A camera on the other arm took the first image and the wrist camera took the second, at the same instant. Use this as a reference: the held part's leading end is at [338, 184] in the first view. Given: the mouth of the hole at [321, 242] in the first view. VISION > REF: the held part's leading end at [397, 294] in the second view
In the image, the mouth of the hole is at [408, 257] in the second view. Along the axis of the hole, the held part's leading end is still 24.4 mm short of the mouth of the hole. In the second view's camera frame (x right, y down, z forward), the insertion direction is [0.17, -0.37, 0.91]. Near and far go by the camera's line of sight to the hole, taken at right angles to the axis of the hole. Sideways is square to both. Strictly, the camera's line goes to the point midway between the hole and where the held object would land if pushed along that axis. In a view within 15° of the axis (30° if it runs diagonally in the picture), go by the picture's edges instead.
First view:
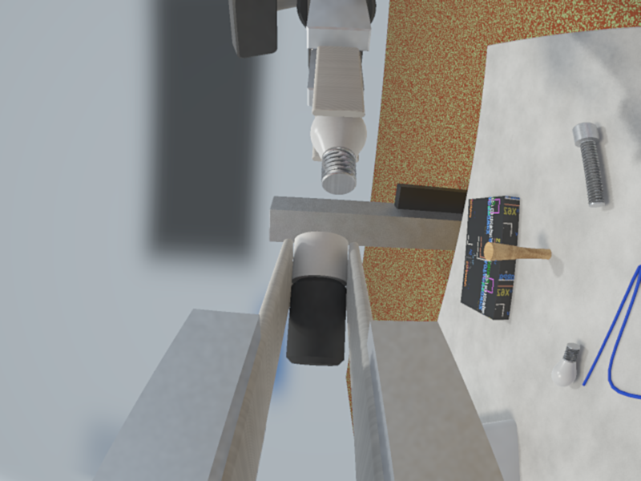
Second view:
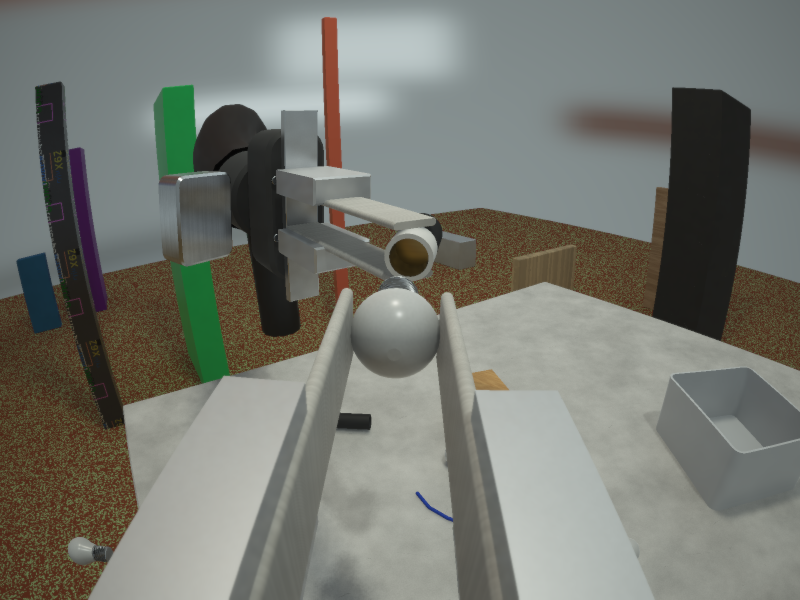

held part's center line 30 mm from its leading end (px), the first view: [338, 132]
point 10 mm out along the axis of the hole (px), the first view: [322, 217]
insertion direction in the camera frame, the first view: [-0.05, 0.92, -0.38]
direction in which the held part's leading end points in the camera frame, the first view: [-0.03, 0.85, -0.52]
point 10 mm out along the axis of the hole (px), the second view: [404, 265]
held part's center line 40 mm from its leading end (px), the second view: [394, 351]
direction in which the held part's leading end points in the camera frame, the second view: [0.02, -0.37, 0.93]
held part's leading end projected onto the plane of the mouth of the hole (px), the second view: [409, 271]
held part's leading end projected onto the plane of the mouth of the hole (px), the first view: [336, 243]
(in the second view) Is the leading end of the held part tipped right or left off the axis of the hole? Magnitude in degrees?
left, 8°
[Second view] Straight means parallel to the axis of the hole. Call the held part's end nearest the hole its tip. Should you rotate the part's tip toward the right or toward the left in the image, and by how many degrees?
Toward the right, 8°
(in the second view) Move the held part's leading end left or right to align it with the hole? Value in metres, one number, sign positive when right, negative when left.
-0.003
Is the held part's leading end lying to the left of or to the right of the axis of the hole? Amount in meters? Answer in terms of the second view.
right, 0.003 m
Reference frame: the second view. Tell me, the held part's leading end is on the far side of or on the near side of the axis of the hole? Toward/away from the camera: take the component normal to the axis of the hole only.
far side
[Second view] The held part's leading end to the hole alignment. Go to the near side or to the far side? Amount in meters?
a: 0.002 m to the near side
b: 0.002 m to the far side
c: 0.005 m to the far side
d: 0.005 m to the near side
d
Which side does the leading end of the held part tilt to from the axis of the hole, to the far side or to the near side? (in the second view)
far side
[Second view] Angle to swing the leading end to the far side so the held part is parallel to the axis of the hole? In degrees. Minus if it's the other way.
-4
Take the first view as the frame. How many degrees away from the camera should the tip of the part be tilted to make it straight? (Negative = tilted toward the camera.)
9°
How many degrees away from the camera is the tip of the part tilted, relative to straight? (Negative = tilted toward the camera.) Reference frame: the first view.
-9°
